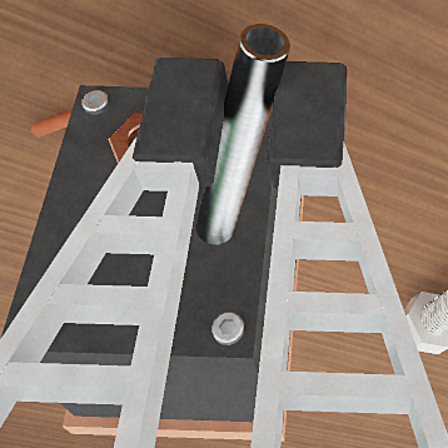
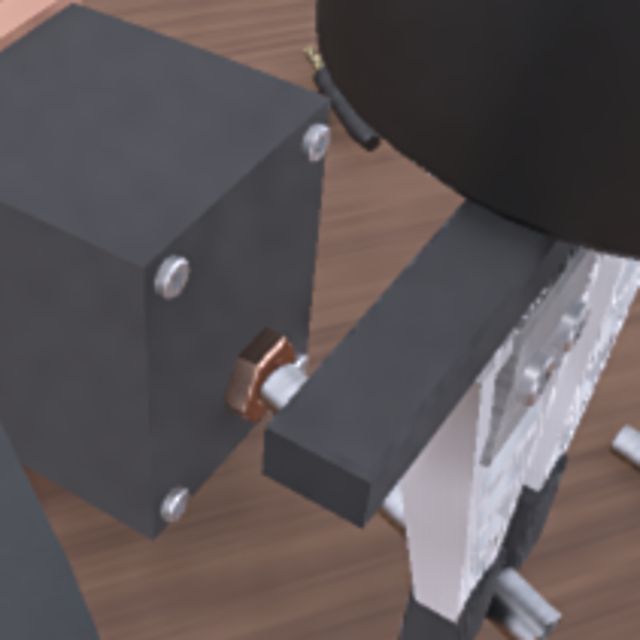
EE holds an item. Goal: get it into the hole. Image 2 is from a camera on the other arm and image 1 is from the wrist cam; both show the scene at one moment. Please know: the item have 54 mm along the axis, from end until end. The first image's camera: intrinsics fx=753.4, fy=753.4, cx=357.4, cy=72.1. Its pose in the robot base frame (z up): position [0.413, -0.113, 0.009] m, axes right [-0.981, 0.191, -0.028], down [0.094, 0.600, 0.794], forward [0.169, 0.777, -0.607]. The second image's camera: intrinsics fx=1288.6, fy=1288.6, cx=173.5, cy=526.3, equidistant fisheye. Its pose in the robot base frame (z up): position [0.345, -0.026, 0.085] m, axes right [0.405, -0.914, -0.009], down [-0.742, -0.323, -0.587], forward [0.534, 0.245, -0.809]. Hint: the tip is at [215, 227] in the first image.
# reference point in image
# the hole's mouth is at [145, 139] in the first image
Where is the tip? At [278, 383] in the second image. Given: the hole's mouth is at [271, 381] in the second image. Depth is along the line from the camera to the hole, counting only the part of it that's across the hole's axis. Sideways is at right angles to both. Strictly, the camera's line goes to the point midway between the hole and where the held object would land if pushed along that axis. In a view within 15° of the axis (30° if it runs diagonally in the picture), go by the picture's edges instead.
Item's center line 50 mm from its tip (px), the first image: [260, 57]
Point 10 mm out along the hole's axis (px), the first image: [135, 114]
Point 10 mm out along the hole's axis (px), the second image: [319, 406]
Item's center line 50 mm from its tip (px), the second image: [525, 618]
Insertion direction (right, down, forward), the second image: [-0.81, -0.47, 0.35]
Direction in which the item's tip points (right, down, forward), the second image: [-0.64, -0.67, 0.39]
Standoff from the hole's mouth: 14 mm
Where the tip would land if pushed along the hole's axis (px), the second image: [200, 344]
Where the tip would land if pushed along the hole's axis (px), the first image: [224, 256]
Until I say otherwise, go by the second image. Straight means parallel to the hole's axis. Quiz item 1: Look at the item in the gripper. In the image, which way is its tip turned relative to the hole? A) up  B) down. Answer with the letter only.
A
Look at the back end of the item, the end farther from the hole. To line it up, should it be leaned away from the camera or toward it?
Away
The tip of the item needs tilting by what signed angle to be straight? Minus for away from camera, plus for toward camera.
+6°
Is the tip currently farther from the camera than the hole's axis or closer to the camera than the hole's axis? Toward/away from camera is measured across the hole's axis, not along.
Closer
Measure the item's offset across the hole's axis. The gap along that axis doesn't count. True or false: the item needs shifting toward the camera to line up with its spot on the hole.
False
